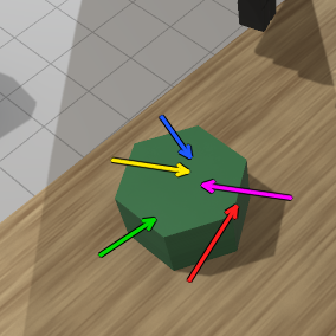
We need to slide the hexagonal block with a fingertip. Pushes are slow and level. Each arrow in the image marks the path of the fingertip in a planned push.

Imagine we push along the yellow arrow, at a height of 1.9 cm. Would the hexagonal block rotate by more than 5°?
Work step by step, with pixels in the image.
The push goes from (112, 160) to (187, 171).
In the image, it goes mostly right.
The center of mass is at (186, 197).
The push's line passes above the center of mass.
Pushing right, above the center of mass, turns it clockwise.
Answer: Yes
